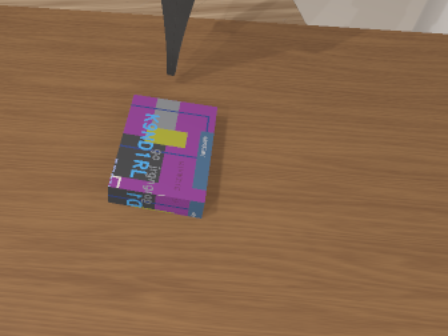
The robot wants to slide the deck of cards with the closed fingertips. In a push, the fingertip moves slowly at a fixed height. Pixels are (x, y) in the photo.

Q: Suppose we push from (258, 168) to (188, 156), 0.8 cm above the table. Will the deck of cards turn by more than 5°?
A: No.
